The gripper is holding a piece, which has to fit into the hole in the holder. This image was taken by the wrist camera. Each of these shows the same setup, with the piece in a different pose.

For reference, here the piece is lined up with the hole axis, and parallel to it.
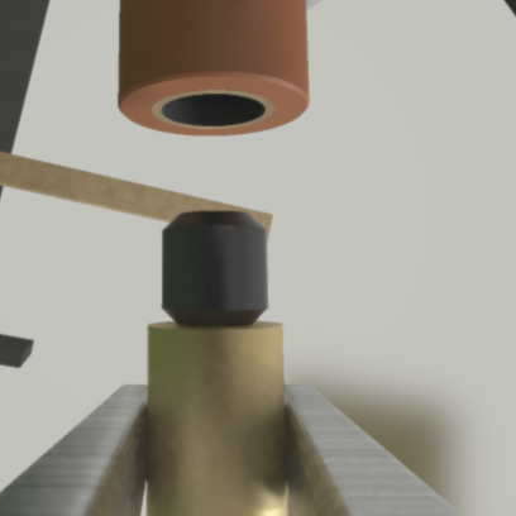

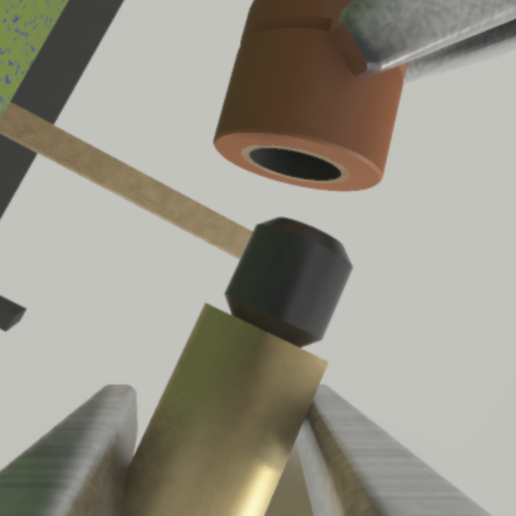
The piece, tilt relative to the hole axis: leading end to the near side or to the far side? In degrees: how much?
1° to the far side
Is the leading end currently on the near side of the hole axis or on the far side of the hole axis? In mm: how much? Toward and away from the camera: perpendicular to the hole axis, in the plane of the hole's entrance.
7.6 mm to the near side

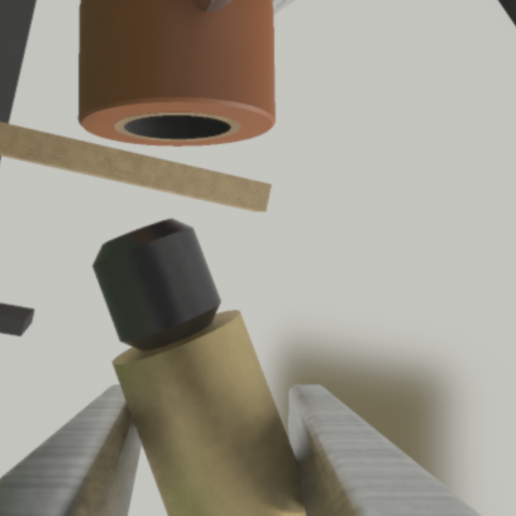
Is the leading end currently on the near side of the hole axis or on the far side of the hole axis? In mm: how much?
0.7 mm to the near side

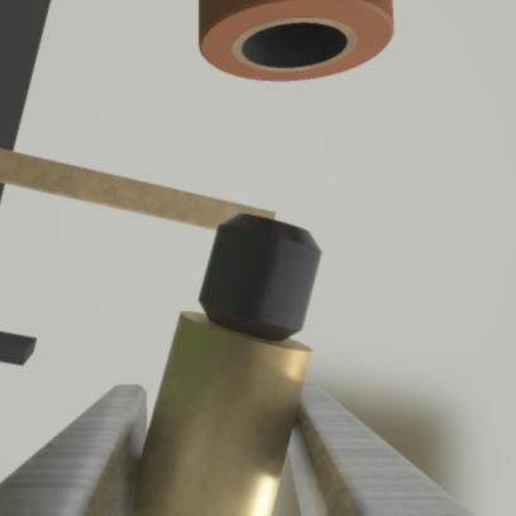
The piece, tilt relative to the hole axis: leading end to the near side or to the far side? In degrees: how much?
0°

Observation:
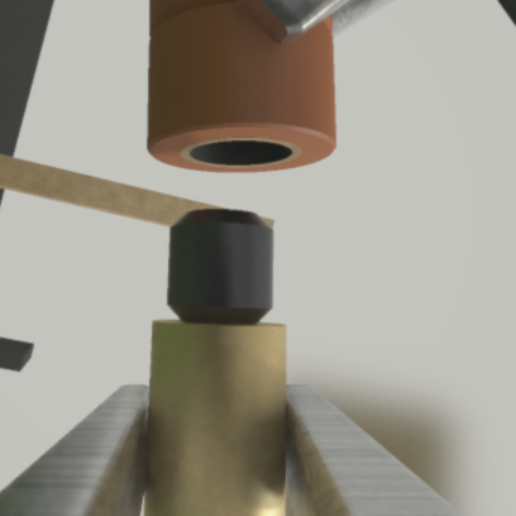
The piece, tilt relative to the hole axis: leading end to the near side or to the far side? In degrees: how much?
1° to the far side
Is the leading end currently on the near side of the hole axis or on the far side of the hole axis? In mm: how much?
1.2 mm to the near side

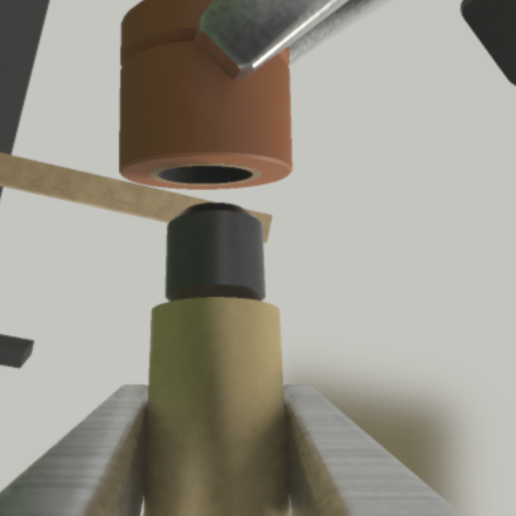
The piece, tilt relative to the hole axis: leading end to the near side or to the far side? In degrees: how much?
15° to the far side
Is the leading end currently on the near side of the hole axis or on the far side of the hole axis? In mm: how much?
1.3 mm to the near side

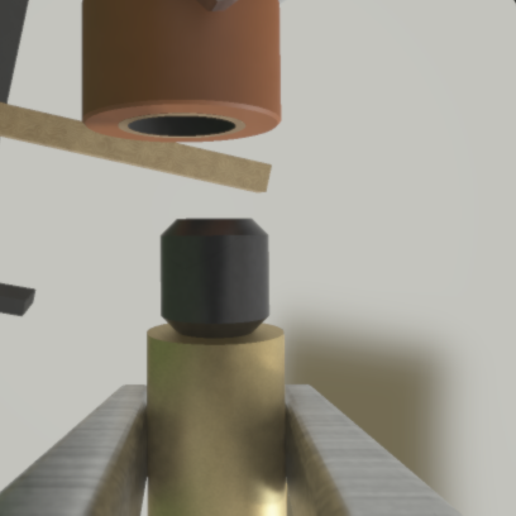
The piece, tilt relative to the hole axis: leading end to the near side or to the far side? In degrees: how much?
0°
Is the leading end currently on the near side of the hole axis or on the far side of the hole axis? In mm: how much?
1.5 mm to the near side

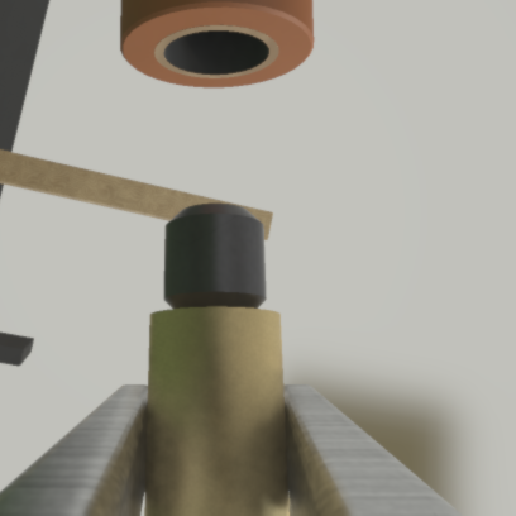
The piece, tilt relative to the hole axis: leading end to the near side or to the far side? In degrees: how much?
10° to the far side
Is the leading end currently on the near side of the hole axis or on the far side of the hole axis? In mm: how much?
6.3 mm to the far side
